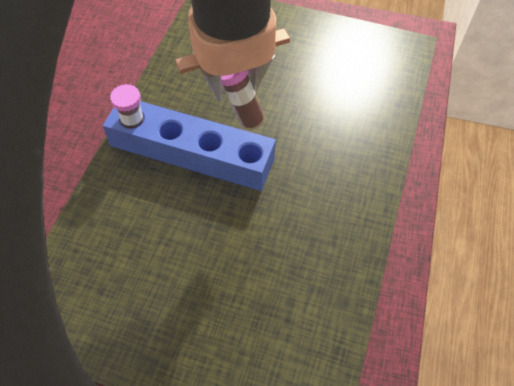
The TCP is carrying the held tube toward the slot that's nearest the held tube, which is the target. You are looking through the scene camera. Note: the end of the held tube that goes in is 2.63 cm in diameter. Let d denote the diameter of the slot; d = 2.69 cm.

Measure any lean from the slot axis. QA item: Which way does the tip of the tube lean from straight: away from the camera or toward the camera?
The tip leans 7° toward the camera.
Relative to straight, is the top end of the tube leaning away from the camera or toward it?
It leans 7 degrees away from the camera.
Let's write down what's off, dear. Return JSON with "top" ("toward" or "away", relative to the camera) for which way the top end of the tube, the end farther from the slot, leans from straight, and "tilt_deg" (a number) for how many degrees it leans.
{"top": "away", "tilt_deg": 7}
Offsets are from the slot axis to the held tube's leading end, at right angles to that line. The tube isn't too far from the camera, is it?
No, it isn't.
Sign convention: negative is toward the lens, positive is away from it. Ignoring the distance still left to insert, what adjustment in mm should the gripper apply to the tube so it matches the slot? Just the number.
4
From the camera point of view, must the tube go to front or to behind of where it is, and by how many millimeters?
To behind, 4 mm
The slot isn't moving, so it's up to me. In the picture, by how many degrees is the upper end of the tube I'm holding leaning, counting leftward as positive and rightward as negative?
17°
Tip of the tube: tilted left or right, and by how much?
Right by 17°
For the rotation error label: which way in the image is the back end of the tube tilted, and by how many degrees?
Left, 17°
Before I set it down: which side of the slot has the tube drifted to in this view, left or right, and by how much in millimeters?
Right, 4 millimeters
